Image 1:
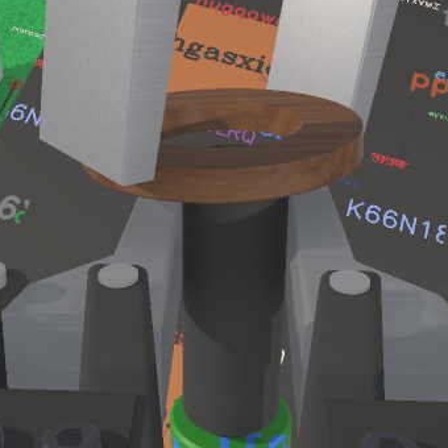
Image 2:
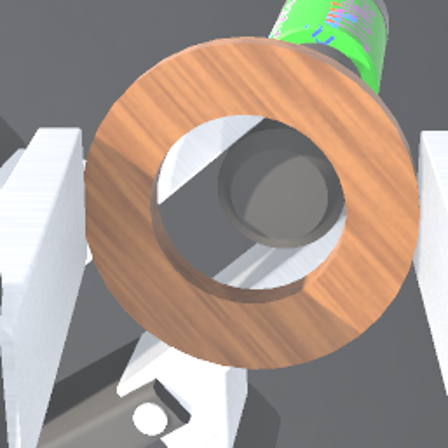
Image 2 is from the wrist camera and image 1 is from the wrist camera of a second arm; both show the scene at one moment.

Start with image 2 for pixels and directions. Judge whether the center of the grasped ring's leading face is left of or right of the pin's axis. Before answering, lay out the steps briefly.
Leading end at [251, 199], pin at [279, 195]
Gap along the axis ≈ 1.7 mm
Pushed straight on, it lands at [253, 193]
Its miss has a component of 24.7 px left
Scale that way ≈ 8.2 px/mm
Offset = 24.7 / 8.2 = 3.0 mm
=> Left

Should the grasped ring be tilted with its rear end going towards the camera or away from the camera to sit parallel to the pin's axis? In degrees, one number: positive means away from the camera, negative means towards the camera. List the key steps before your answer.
Leading end at [251, 199]
10 mm back along its center line: [240, 225]
If it were straight, that would be at [238, 232]
The difference has a component of 6.6 px towards the camera
At about 8.04 px/mm, that's 6.6 / 8.04 = 0.8 mm
Its rear end leans asin(0.8 / 10) = 5° that way, so its leading end points away from the camera
=> 5

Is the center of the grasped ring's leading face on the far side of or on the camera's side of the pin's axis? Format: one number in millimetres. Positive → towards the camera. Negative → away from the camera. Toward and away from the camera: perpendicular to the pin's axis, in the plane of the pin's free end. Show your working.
Image 2: leading end at [251, 199], pin at [279, 195]
Image 1: leading end at [221, 153], pin at [236, 158]
Let g be the gap along the axis, d the offset away from image 2's camera, and s the offset to the right in image 2
s ≈ -3.0 mm
In image 2 it looks 1.5 mm out along the axis: 0.39 g + 0.92 d + 0.02 s = 1.5
In image 1 it looks 0.7 mm out along the axis: 0.92 g - 0.33 d + 0.19 s = 0.7
Solving: g = 1.7 mm, d = 1.0 mm
=> -1.0
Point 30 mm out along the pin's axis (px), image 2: [242, 308]
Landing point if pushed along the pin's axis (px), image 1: [221, 164]

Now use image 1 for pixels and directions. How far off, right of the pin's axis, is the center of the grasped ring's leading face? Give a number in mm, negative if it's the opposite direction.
-2.2

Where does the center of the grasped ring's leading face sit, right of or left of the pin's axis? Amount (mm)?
Left, 2.2 mm

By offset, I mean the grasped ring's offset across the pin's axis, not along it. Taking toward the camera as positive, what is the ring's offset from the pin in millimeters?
2.3 mm
